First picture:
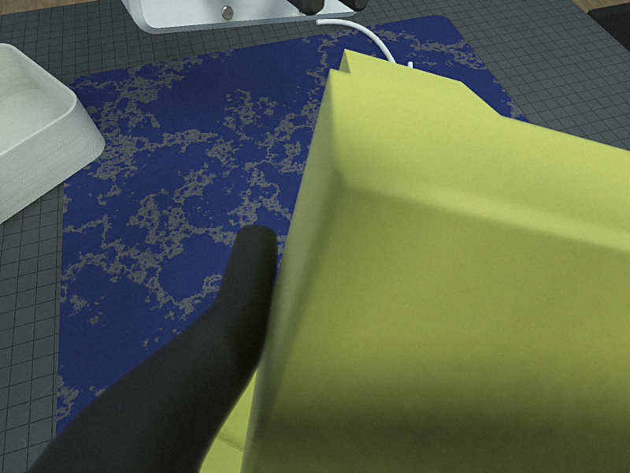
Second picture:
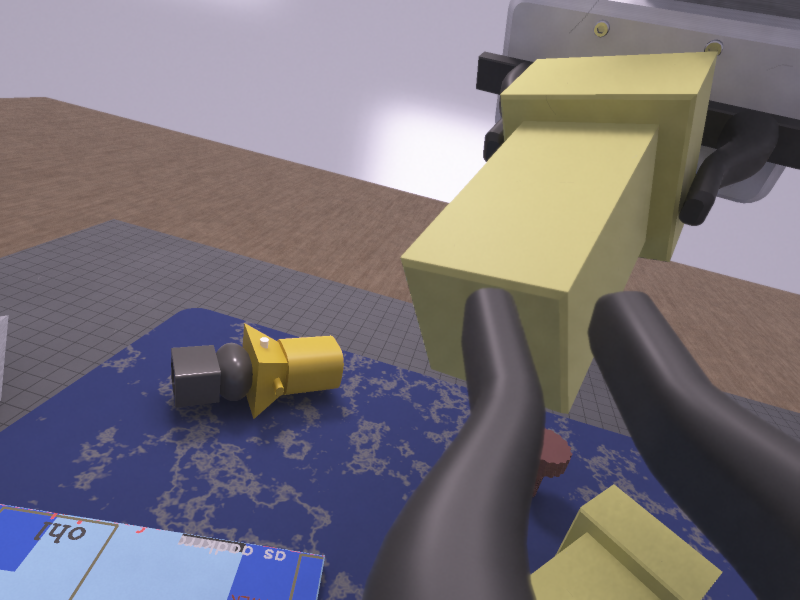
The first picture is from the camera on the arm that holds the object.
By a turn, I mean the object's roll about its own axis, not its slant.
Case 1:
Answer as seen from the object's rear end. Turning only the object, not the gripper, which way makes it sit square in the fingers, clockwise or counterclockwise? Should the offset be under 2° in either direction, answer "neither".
counterclockwise

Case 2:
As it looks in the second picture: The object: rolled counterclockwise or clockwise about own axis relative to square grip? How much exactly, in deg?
counterclockwise, 13°

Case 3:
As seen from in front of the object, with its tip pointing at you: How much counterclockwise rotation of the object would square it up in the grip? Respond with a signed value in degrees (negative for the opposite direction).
-13

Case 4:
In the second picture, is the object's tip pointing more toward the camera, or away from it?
toward
